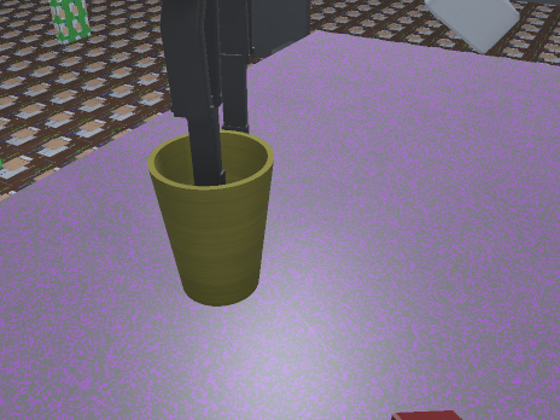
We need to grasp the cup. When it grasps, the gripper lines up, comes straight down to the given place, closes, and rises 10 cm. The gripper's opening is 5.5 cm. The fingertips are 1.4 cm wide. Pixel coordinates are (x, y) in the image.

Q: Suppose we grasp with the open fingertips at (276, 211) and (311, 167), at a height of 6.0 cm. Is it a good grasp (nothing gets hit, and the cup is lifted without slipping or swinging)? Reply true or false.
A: false
